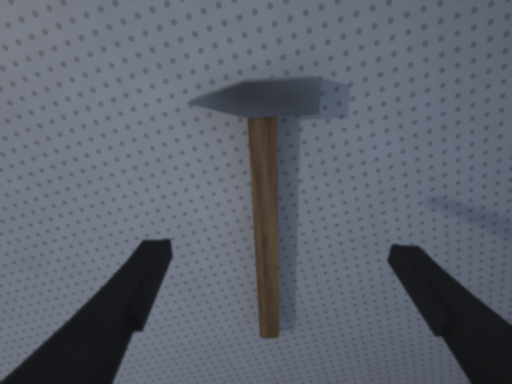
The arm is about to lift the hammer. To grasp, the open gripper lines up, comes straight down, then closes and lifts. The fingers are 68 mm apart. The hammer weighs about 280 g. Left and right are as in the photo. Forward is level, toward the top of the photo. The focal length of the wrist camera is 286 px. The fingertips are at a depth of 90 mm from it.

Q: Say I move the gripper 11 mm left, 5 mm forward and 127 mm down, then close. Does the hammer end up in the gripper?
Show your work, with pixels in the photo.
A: Open fingertips: (202, 131) and (298, 134)
Their height above the table: 7 mm
Way in: clear.
The fingers overlap it by 9 mm from their tips.
Width at the pads: 18 mm
Once gripped, the pads press on it head-on.
Weight: about 280 g
Center of mass: (265, 123), 8 mm horizontally from the middle of where it's gripped
The pads can hold that.
Answer: Yes.

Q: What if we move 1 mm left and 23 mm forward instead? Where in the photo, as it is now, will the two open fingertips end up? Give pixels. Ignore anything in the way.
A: (157, 180) and (400, 187)

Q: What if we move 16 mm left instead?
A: (122, 247) and (339, 252)
